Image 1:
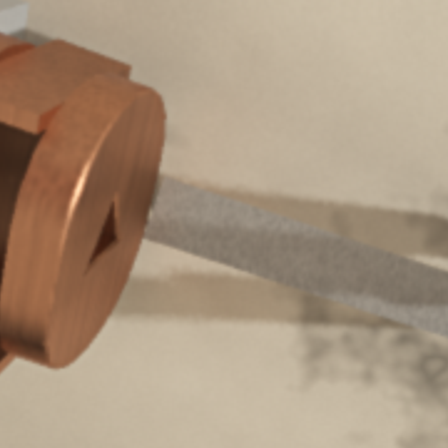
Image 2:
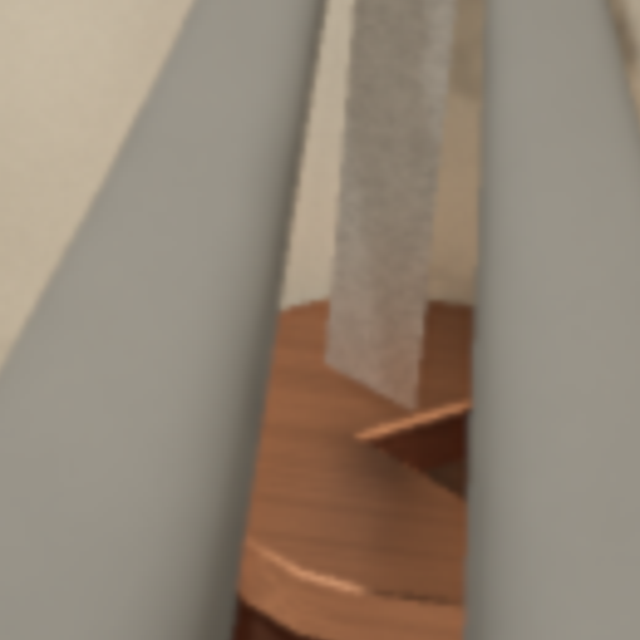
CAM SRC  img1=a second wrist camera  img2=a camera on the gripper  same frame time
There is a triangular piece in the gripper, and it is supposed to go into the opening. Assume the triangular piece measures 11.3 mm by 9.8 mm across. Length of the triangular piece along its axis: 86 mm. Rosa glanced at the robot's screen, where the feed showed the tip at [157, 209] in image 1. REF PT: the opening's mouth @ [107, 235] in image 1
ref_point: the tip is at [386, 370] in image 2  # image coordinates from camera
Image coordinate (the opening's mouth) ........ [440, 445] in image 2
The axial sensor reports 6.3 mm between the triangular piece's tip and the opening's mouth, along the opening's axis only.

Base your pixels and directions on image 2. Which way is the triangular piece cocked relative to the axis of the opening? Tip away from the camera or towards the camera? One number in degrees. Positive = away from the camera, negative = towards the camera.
-2.8

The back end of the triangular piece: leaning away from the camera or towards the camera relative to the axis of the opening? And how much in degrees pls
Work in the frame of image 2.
Away, 2.8°

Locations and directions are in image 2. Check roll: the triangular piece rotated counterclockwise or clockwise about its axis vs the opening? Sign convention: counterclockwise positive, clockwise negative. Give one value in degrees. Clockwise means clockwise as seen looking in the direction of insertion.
0.8

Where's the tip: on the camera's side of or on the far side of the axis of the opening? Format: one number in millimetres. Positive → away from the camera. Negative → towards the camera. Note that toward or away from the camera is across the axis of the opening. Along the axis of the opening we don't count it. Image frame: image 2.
3

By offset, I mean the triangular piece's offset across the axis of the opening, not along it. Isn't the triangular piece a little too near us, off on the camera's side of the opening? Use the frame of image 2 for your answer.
No

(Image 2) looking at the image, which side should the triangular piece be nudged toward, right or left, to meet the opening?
right

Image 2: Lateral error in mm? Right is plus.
-6 mm

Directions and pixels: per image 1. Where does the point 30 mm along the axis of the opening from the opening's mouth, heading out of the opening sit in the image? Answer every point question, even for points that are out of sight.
[272, 293]

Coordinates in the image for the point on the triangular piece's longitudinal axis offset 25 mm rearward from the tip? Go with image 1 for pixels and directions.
[294, 254]

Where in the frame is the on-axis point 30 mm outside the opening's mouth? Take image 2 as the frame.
[466, 218]

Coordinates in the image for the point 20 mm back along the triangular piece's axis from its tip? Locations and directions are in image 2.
[400, 213]

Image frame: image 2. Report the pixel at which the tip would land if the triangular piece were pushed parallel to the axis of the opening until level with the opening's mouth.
[381, 415]

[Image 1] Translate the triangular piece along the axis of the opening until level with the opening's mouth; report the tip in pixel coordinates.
[121, 196]

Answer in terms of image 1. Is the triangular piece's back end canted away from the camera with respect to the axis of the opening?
Yes
